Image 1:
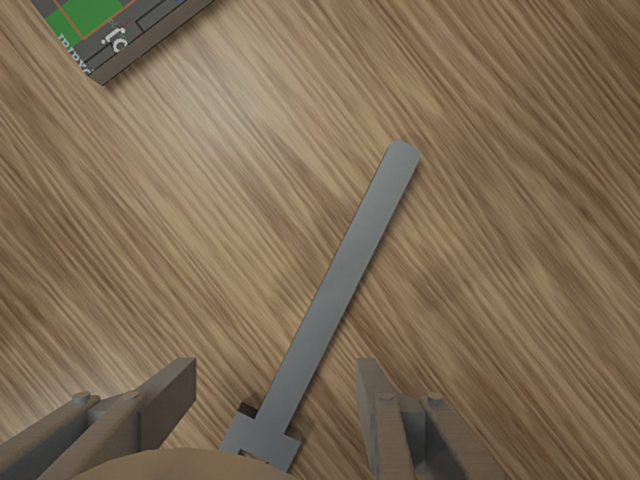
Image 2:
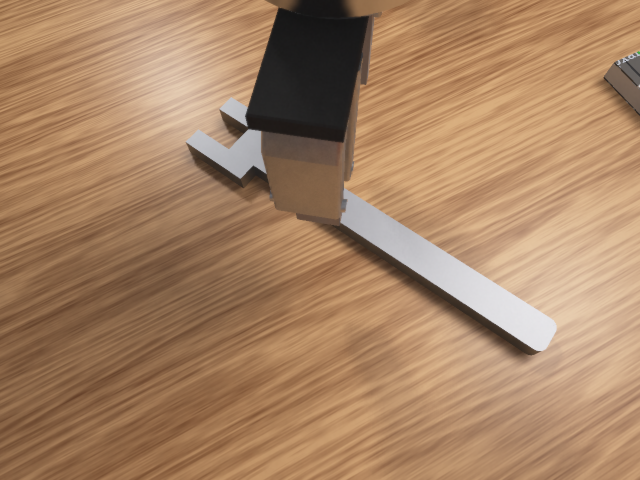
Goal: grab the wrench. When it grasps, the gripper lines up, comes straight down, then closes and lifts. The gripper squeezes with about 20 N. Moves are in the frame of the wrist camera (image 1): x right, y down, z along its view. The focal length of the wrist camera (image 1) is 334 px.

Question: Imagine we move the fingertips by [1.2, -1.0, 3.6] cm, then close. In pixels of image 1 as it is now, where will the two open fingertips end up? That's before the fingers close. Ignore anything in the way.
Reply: [244, 331] and [371, 332]

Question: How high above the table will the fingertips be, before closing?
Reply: 0.7 cm

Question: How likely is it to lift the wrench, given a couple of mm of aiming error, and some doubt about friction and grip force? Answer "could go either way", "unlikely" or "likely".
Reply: likely
